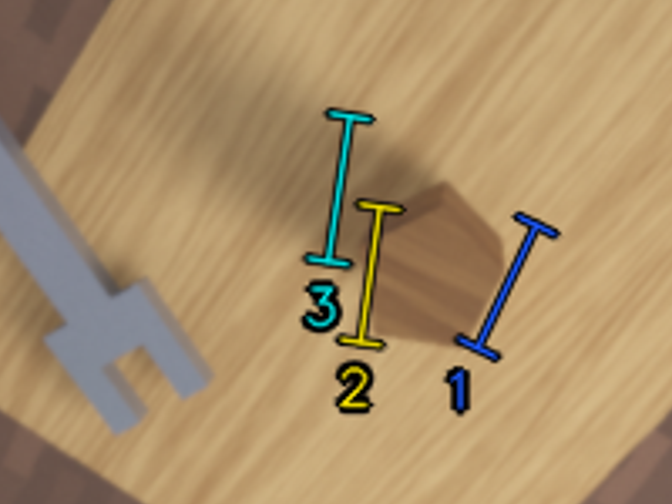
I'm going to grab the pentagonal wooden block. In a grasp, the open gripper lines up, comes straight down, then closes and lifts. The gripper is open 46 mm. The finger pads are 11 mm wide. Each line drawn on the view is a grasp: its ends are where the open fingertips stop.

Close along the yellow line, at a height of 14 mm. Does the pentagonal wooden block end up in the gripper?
No
